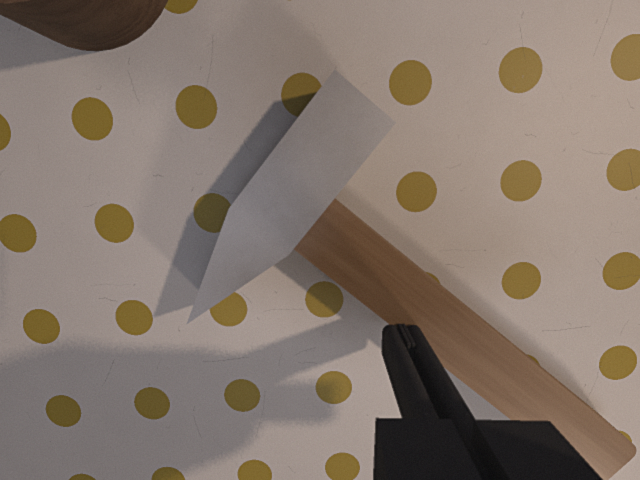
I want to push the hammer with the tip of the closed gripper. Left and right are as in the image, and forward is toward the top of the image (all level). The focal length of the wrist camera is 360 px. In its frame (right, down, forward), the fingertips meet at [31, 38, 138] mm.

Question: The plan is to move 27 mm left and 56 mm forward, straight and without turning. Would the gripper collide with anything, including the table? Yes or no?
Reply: Yes

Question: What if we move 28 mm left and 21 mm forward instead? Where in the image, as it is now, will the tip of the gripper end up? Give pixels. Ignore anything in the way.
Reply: [326, 286]

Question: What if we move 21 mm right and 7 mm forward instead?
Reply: [457, 323]

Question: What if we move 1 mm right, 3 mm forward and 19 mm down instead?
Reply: [393, 315]
